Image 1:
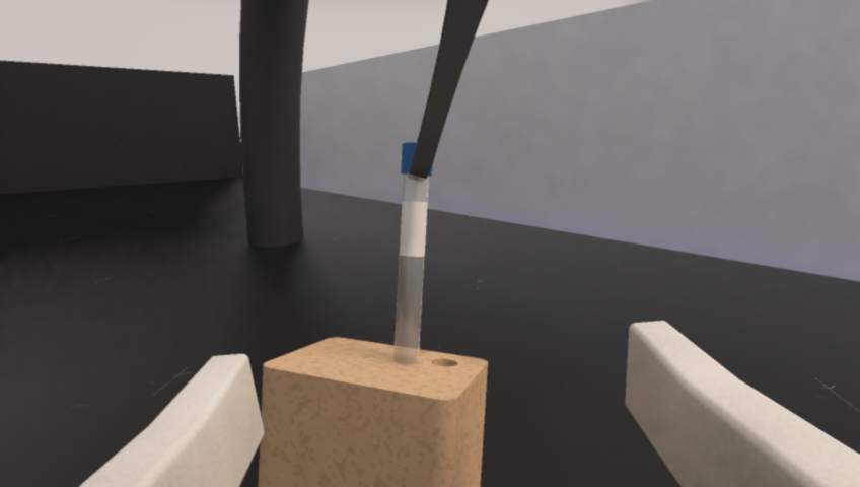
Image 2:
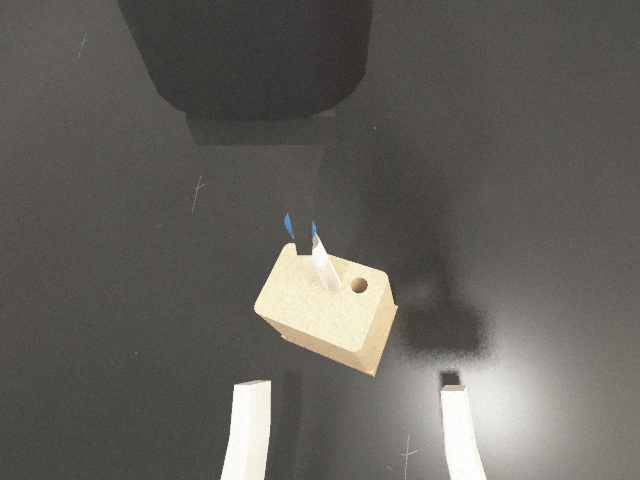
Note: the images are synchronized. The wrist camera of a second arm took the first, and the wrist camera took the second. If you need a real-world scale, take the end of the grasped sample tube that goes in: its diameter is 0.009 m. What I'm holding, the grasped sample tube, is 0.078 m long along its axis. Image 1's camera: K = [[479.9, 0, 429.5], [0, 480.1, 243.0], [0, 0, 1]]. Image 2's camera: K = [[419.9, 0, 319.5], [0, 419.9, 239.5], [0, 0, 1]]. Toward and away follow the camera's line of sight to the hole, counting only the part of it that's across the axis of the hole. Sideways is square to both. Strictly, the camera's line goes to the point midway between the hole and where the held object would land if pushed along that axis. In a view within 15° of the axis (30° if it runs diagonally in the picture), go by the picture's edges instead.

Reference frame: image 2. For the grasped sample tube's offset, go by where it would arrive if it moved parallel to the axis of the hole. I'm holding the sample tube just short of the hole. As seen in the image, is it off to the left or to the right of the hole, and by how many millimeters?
To the left, 13 mm

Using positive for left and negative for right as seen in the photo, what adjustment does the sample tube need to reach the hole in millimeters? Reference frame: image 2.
-13 mm

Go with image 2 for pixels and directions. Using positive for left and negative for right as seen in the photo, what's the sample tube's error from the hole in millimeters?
+13 mm

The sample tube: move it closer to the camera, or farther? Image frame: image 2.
Closer

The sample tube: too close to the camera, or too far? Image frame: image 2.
Too far

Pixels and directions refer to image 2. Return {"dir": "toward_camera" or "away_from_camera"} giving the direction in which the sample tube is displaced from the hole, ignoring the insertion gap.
{"dir": "away_from_camera"}
